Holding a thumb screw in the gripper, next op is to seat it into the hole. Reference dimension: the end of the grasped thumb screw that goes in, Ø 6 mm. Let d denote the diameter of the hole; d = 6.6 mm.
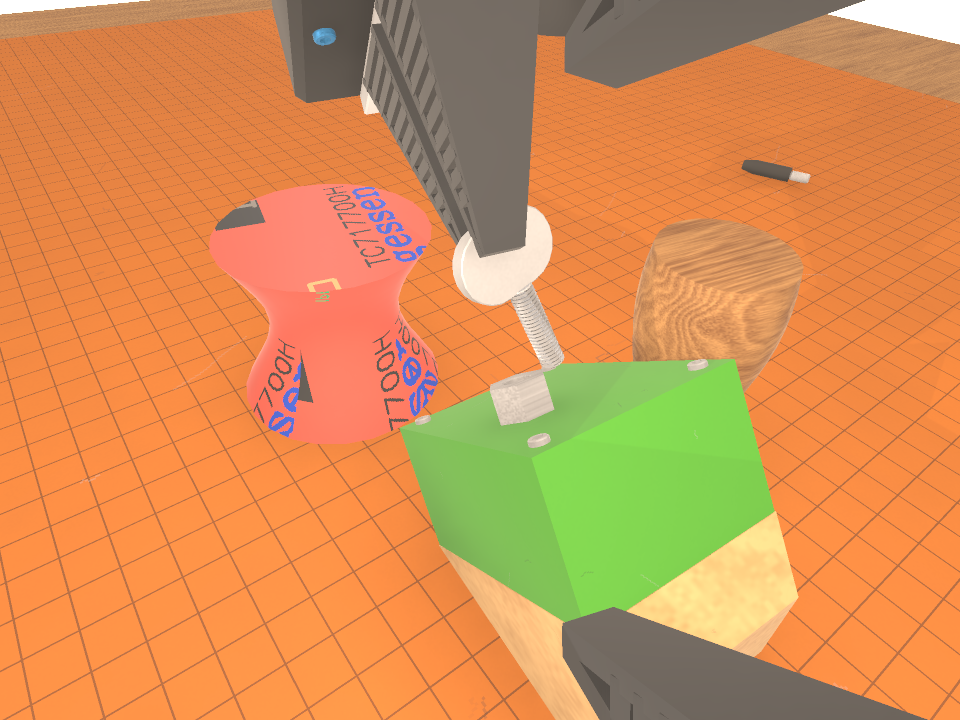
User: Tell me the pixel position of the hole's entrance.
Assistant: (516, 379)
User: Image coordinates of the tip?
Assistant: (552, 361)
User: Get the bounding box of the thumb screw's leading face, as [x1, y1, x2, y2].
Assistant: [541, 353, 564, 369]
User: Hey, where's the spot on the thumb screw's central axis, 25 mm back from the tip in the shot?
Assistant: (512, 272)
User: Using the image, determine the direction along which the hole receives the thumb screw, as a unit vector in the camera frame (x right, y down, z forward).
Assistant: [0.30, 0.94, 0.14]
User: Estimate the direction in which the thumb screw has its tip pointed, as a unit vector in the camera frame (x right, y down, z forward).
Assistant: [0.40, 0.76, 0.50]
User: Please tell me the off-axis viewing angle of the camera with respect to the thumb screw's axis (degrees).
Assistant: 57°
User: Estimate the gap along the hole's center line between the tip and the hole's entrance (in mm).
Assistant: 1 mm
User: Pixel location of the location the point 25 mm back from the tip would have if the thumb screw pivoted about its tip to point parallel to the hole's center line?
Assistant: (521, 258)
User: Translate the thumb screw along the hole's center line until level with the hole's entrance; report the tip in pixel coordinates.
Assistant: (554, 366)
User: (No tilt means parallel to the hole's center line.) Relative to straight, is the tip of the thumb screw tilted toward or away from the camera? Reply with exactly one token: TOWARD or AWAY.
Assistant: AWAY
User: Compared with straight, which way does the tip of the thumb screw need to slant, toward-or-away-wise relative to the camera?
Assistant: Toward the camera
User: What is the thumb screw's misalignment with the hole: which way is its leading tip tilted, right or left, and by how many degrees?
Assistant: Right, 7 degrees
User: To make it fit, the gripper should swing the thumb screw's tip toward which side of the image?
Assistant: Left
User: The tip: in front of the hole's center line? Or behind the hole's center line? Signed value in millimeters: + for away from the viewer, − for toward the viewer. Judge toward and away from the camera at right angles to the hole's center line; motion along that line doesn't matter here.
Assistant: 3
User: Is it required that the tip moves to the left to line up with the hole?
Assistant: Yes
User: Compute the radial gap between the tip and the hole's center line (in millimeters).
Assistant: 10 mm
